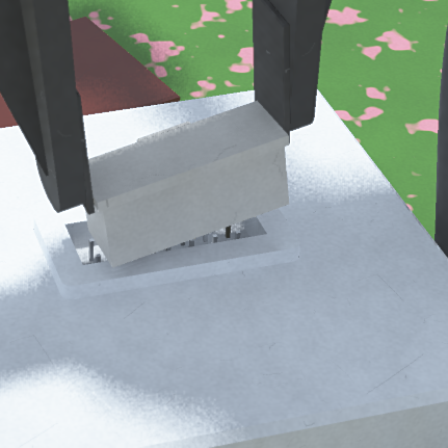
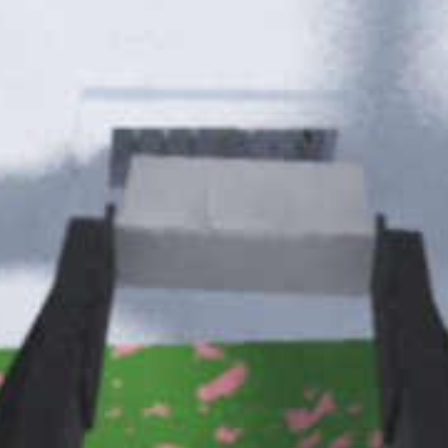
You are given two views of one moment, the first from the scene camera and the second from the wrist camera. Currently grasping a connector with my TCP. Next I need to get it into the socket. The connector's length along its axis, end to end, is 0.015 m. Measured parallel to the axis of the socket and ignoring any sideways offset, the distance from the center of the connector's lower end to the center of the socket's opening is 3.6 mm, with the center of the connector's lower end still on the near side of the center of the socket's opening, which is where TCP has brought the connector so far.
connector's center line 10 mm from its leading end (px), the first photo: (182, 172)
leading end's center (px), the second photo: (246, 187)
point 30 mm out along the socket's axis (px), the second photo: (251, 320)
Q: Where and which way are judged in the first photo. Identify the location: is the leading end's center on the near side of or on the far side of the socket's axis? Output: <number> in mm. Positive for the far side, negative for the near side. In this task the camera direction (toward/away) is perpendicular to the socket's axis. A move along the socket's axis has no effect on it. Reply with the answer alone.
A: -1.2
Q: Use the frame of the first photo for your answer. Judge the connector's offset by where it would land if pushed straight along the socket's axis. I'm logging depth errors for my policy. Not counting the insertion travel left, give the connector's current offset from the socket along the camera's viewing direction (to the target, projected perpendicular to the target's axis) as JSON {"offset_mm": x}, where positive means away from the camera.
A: {"offset_mm": -1.2}
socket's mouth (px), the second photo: (223, 157)
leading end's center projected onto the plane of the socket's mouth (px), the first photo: (187, 235)
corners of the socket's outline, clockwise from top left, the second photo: (111, 126), (340, 128), (327, 186), (108, 187)
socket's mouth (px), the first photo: (165, 229)
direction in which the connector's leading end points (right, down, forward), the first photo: [0.17, 0.82, 0.55]
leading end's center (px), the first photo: (188, 218)
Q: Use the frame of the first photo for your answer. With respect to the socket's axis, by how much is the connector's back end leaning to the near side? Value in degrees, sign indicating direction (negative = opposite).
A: +3
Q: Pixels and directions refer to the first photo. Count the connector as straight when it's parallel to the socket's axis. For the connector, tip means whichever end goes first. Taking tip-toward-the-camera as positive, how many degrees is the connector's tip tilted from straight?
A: -3 degrees
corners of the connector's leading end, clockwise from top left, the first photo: (88, 231), (260, 170), (289, 205), (112, 269)
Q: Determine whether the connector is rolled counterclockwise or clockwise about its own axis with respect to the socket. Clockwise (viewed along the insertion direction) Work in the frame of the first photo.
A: counterclockwise
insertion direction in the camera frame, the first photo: [0.02, 0.84, 0.54]
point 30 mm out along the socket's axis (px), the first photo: (173, 83)
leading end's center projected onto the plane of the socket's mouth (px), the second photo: (242, 171)
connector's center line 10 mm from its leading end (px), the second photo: (244, 236)
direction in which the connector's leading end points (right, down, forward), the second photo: [0.04, -0.55, 0.84]
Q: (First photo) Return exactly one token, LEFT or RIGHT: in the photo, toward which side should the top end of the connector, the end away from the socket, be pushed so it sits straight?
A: RIGHT
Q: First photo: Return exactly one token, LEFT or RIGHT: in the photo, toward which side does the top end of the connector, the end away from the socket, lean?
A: LEFT
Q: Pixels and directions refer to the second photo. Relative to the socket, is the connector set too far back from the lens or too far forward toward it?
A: Too far back from the lens, 3.2 mm.
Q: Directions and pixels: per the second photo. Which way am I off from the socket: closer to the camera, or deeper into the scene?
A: Deeper into the scene.
